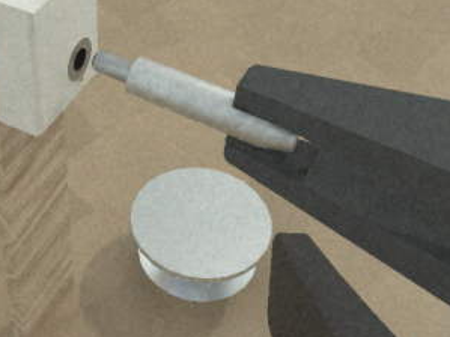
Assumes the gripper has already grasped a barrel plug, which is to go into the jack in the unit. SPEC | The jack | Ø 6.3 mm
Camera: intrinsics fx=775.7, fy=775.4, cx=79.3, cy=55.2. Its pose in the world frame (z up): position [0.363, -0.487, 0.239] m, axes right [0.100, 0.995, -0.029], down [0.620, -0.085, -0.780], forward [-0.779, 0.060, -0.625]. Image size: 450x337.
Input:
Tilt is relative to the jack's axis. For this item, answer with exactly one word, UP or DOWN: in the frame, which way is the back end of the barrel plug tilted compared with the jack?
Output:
DOWN
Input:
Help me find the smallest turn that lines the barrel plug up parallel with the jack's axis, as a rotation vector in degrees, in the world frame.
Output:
[3, -2, 0]
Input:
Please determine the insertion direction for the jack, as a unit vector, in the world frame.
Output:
[-0.60, -0.80, 0.00]
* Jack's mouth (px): (79, 59)
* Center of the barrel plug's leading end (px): (95, 59)
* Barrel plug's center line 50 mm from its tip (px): (289, 136)
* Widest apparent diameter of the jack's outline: 25 px
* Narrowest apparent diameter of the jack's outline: 10 px
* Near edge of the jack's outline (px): (74, 58)
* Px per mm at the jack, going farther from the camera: 1.7
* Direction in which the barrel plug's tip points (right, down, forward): [-0.86, -0.34, 0.38]
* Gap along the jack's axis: 3.5 mm
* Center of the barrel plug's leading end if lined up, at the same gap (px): (91, 64)
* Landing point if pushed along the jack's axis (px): (83, 55)
